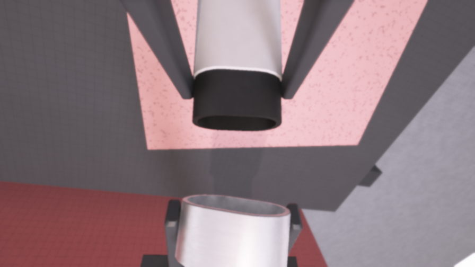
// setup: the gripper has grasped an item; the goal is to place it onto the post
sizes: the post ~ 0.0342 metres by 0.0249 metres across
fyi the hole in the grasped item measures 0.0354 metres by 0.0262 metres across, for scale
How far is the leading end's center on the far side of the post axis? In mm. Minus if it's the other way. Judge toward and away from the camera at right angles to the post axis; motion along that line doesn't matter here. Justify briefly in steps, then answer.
Leading end at (235, 203), post at (236, 124)
Gap along the axis ≈ 29.8 mm
Pushed straight on, it lands at (237, 124)
Its miss has a component of 0.3 px away from the camera
Scale that way ≈ 0.63 px/mm
Offset = 0.3 / 0.63 = 0.5 mm
Answer: +0.5

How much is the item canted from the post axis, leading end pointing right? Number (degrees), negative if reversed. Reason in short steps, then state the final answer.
Leading end at (235, 203)
10 mm back along its center line: (233, 232)
If it were straight, that would be at (235, 232)
The difference has a component of 2.4 px left
At about 2.8 px/mm, that's 2.4 / 2.8 = 0.9 mm
Its tail end leans asin(0.9 / 10) = 5° that way, so its leading end points right
Answer: +5

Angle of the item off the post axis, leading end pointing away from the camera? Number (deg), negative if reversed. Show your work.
Leading end at (235, 203)
10 mm back along its center line: (233, 232)
If it were straight, that would be at (235, 232)
The difference has a component of 0.5 px away from the camera
At about 0.59 px/mm, that's 0.5 / 0.59 = 0.8 mm
Its tail end leans asin(0.8 / 10) = 5° that way, so its leading end points toward the camera
Answer: -5

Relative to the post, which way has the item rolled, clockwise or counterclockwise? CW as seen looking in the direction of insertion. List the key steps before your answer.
Across its leading end, its midline runs from (188, 196) to (290, 212)
Matched to the post, that would run from (182, 198) to (287, 208)
So it's rolled about 22° counterclockwise
Answer: counterclockwise

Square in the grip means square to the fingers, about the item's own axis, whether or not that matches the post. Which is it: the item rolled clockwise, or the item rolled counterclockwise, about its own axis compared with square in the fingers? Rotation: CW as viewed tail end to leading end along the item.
counterclockwise
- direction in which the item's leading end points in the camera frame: [0.10, -0.99, 0.12]
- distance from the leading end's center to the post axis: 0.6 mm
